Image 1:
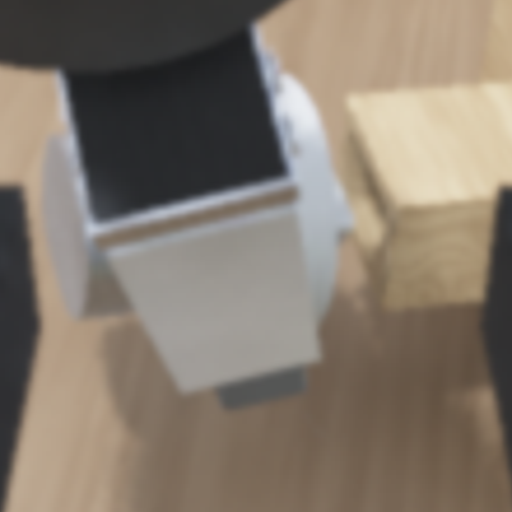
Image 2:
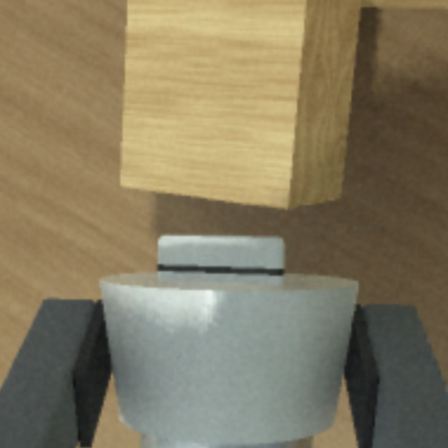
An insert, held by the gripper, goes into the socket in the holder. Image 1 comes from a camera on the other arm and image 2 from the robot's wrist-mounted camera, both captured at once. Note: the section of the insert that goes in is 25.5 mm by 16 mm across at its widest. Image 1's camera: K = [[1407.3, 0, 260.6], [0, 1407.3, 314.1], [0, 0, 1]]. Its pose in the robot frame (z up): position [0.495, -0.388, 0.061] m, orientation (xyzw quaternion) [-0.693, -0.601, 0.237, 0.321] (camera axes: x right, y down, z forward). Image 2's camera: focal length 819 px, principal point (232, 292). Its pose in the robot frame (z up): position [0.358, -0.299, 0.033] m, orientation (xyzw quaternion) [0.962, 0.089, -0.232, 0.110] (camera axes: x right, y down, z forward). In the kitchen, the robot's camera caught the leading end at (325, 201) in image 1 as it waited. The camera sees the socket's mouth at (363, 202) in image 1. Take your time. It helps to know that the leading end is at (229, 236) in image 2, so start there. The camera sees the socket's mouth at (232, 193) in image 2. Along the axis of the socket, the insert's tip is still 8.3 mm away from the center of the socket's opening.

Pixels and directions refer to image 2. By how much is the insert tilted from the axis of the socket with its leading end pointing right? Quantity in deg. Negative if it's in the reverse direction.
-3
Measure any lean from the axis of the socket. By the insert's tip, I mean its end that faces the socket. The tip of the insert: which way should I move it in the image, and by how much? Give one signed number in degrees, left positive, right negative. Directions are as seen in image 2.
-3°
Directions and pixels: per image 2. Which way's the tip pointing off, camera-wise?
Away from the camera.
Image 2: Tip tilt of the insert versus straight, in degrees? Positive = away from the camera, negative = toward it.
+8°
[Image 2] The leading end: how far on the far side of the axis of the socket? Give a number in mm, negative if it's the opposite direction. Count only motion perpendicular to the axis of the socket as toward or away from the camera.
-2.1
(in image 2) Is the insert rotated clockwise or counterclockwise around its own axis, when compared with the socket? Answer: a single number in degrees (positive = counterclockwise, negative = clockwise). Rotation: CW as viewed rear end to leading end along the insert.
-10
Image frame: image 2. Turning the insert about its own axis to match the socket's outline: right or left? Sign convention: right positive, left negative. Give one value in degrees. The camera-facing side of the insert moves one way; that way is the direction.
-10
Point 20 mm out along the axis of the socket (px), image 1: (265, 211)
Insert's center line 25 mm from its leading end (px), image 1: (205, 213)
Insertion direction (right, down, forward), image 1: [0.97, -0.11, 0.20]
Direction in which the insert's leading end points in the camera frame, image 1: [0.93, -0.12, 0.34]
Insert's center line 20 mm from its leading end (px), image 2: (228, 335)
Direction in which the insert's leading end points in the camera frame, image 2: [0.02, -1.00, -0.09]
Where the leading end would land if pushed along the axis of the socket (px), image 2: (232, 194)
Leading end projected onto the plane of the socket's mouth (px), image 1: (365, 197)
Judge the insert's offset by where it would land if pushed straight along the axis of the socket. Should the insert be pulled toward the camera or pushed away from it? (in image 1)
pushed
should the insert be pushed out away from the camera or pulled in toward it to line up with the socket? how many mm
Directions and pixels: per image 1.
pushed out away from the camera, 2.0 mm
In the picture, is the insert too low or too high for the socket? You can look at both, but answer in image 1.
It's too high in the picture.
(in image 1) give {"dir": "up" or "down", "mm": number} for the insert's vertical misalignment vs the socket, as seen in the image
{"dir": "up", "mm": 0.8}
